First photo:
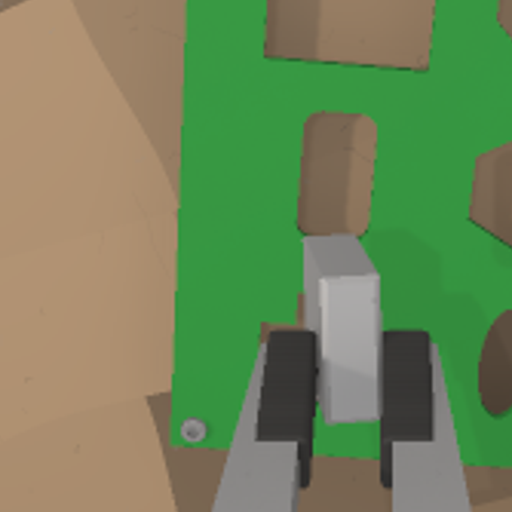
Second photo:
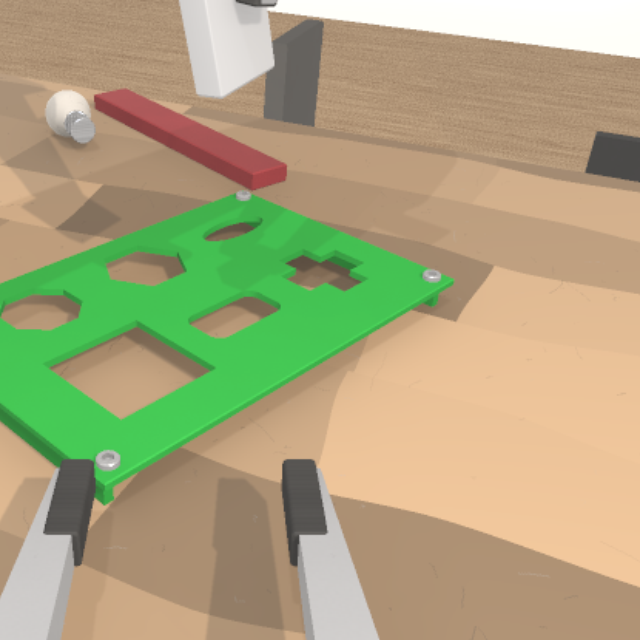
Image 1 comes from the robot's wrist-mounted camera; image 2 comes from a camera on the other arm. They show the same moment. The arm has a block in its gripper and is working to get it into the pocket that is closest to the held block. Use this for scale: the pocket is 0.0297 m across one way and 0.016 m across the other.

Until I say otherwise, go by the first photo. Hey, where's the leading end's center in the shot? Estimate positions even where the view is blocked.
(330, 300)
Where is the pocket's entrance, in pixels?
(336, 178)
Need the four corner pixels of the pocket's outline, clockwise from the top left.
(304, 109), (379, 115), (367, 243), (295, 238)
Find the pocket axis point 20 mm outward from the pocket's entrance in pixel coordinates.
(336, 211)
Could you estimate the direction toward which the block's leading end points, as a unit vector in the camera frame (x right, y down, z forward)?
[-0.16, -0.23, 0.96]
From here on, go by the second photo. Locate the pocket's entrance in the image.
(235, 313)
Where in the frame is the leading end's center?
(236, 82)
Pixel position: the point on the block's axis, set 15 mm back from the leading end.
(227, 22)
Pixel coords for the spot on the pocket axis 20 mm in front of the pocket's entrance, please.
(237, 255)
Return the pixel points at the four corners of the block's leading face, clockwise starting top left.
(199, 96), (250, 67), (272, 68), (222, 99)
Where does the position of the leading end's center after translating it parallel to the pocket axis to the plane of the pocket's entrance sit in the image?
(227, 319)
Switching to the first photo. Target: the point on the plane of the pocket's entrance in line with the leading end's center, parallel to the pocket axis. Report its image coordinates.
(333, 158)
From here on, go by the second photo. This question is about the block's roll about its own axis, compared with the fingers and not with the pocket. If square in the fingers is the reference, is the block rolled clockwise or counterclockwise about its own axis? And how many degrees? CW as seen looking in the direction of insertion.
counterclockwise, 1°
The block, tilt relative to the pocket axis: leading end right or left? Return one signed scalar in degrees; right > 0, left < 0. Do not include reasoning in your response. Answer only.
11
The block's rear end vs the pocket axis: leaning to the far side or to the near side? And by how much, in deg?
near side, 2°
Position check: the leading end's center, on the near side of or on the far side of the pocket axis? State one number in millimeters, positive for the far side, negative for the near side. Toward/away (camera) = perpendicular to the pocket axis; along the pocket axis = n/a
-4
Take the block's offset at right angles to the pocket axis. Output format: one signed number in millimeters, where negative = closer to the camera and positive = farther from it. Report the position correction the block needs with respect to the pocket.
4
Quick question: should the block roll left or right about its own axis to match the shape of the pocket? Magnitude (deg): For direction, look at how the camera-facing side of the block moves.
left, 5°
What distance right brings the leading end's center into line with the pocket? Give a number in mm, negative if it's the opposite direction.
2
